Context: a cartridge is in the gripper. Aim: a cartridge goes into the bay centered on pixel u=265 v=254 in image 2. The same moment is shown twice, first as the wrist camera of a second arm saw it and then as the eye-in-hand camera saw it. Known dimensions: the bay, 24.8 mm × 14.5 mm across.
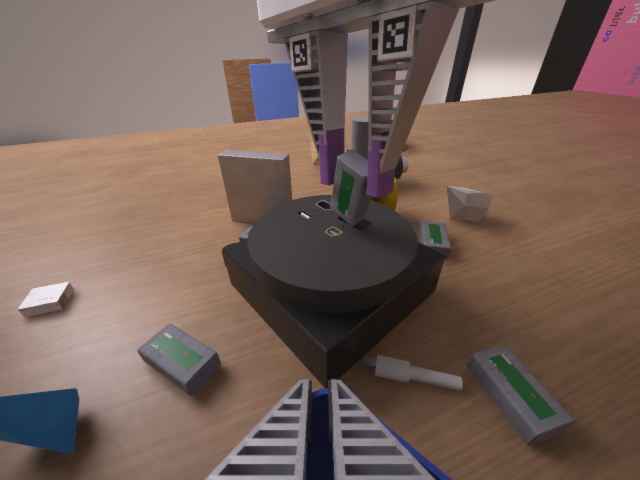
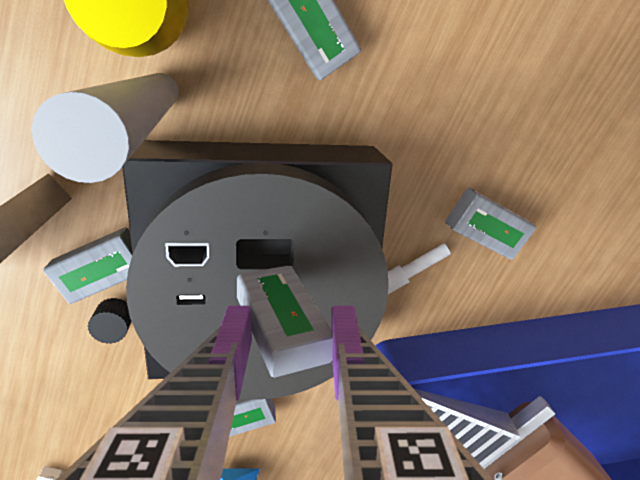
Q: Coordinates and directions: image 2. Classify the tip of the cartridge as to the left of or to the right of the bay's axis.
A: Left
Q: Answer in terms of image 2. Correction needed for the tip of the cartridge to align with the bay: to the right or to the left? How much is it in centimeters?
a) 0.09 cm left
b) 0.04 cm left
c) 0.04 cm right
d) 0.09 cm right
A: d
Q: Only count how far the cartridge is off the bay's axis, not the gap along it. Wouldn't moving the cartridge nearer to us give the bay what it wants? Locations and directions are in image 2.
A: Yes
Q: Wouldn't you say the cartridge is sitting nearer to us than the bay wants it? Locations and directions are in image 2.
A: No
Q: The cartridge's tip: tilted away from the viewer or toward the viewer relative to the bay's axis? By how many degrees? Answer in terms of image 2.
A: Toward, 10°
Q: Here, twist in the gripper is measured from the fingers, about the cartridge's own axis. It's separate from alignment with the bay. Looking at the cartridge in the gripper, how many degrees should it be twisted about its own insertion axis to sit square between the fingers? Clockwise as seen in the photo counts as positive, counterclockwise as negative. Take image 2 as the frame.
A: -6°
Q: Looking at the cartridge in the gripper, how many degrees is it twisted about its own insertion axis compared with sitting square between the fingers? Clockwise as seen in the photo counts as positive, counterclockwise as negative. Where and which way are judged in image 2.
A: 6°
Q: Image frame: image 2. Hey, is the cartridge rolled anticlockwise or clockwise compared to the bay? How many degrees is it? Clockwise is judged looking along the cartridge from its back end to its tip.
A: 0°
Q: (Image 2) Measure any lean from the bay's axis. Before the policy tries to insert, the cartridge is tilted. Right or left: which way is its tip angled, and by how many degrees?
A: Left, 16 degrees
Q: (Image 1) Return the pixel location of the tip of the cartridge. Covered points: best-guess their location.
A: x=347, y=213
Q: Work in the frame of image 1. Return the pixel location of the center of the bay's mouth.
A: x=354, y=220
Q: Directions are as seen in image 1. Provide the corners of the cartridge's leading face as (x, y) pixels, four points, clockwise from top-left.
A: x=330, y=207, x=342, y=200, x=364, y=218, x=352, y=226
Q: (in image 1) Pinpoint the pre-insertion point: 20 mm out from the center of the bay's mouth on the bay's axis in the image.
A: x=356, y=196
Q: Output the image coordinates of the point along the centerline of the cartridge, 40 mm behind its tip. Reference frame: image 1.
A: x=357, y=167
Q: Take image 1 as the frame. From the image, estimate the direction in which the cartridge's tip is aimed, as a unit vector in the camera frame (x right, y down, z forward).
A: [-0.07, 0.59, 0.80]
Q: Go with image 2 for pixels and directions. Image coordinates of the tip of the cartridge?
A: x=264, y=281
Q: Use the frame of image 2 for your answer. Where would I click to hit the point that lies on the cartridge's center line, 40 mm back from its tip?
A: x=300, y=349
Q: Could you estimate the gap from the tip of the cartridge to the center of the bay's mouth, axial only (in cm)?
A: 0.95 cm
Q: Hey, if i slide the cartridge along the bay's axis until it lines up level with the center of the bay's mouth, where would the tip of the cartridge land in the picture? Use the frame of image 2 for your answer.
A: x=264, y=271
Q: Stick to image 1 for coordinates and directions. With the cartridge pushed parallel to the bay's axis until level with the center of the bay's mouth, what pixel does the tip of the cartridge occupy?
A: x=346, y=224
